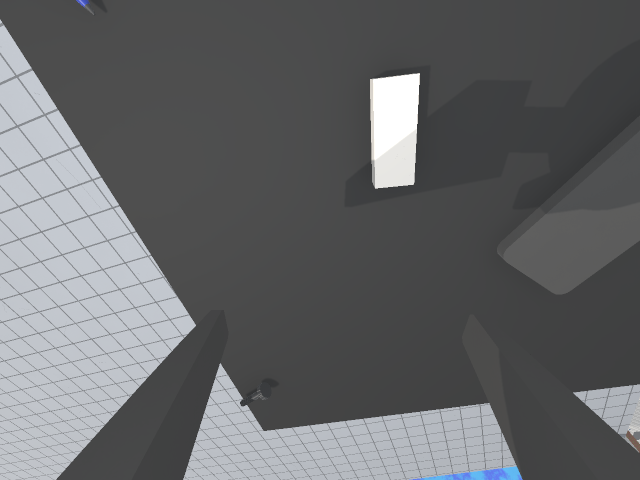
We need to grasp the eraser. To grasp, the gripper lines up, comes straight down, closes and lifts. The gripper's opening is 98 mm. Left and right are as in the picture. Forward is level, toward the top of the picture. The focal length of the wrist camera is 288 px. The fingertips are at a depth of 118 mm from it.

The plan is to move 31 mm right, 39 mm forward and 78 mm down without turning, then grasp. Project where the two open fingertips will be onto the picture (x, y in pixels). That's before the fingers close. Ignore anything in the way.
(308, 173) and (479, 175)

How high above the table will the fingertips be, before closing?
6 mm

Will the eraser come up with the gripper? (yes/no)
yes
